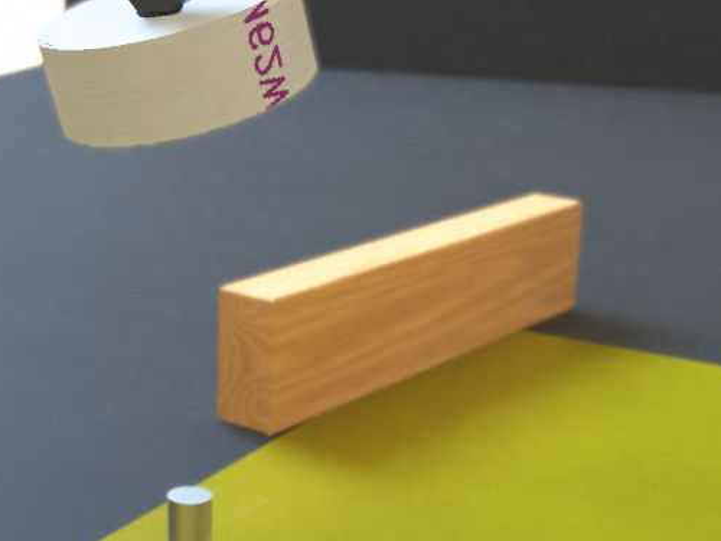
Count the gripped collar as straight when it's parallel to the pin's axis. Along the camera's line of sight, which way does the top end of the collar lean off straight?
Toward the camera

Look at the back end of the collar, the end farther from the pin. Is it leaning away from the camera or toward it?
Toward it

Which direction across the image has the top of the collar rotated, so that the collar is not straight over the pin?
Left

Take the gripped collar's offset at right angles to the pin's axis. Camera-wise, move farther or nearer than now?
Farther
